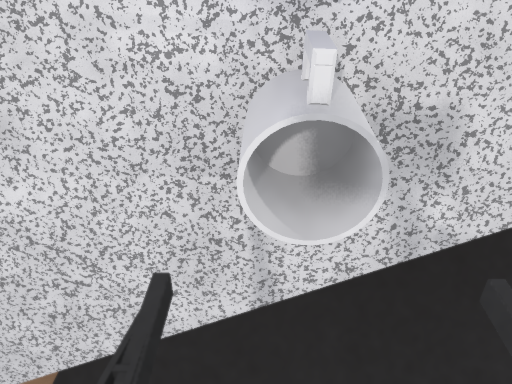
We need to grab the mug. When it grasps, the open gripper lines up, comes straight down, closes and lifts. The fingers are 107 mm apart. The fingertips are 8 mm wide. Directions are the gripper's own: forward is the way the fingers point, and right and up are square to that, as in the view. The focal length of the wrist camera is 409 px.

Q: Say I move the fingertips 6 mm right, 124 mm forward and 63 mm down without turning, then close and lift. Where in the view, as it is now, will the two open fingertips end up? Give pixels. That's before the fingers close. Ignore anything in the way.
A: (228, 223) and (385, 225)

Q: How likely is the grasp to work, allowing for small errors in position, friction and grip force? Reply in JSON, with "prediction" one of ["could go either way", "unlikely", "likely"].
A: {"prediction": "unlikely"}

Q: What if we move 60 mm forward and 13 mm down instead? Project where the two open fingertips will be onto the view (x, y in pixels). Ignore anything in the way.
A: (200, 216) and (420, 220)

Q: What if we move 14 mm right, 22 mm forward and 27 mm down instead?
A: (221, 294) and (473, 299)
